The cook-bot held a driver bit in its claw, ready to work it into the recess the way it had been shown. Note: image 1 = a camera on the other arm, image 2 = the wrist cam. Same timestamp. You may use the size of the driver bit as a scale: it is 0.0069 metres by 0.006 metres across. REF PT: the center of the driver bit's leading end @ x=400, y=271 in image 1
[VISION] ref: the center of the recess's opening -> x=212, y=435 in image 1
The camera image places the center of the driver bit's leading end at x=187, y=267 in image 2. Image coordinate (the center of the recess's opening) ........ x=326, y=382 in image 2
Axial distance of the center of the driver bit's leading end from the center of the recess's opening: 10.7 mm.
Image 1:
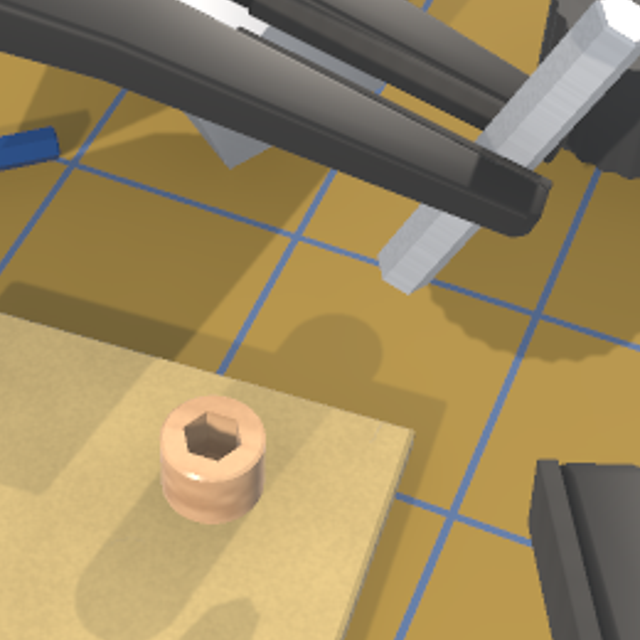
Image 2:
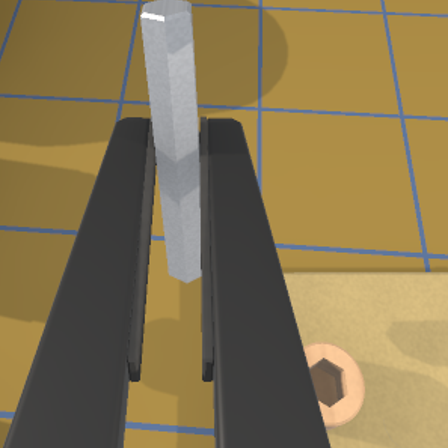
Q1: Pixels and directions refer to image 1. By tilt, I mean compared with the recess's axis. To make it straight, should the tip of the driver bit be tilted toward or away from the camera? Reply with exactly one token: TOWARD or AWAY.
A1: TOWARD
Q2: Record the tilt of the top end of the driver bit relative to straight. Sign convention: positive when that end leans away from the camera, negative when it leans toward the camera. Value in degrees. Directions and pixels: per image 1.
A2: -4.2°
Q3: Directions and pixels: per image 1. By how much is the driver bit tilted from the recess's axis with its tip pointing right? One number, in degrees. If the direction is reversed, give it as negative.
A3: -23.3
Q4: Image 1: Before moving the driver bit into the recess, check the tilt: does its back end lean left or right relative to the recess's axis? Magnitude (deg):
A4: right, 23.3 degrees
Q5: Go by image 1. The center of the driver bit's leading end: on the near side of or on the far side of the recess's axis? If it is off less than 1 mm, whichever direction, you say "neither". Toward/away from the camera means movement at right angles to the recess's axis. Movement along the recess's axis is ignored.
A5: far side
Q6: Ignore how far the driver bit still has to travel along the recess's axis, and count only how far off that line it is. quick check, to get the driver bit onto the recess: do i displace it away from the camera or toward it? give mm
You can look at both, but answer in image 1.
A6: toward the camera, 17.7 mm
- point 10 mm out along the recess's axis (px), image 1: x=212, y=383
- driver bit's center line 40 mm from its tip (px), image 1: x=592, y=56
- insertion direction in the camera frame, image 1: [-0.01, 0.61, 0.80]
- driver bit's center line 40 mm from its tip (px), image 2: x=169, y=49
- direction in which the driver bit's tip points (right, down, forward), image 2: [0.05, 0.86, 0.52]
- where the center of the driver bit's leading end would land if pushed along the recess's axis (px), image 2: x=189, y=286
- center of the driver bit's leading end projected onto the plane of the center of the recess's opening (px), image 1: x=393, y=329
